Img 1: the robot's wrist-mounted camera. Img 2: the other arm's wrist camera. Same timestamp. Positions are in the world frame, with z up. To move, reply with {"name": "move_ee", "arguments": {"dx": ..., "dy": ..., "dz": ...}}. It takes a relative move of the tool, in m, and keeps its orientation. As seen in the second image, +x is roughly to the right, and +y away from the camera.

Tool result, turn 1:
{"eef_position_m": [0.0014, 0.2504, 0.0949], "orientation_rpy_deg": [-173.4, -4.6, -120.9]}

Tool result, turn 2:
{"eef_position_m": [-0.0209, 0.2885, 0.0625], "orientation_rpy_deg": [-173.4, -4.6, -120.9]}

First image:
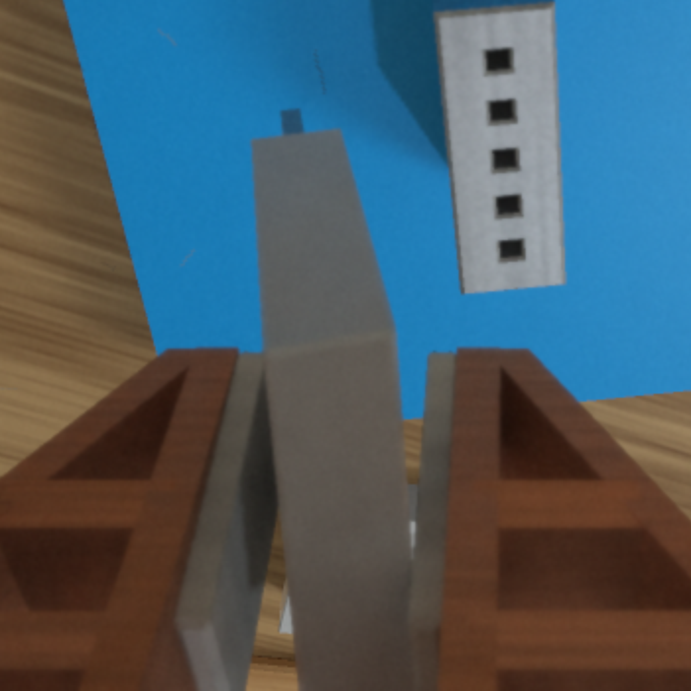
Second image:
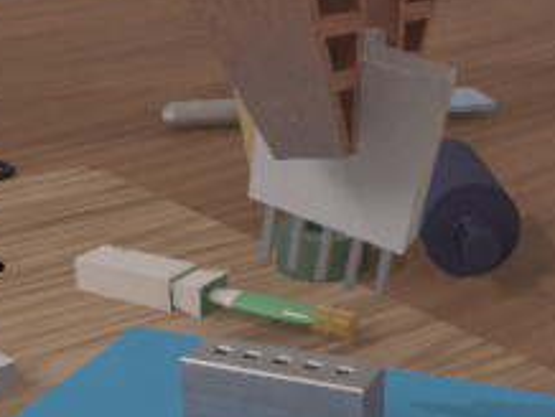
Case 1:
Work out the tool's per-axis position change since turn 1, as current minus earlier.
[-0.0223, 0.0381, -0.0324]

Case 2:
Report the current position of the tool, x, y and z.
[-0.0209, 0.2885, 0.0625]
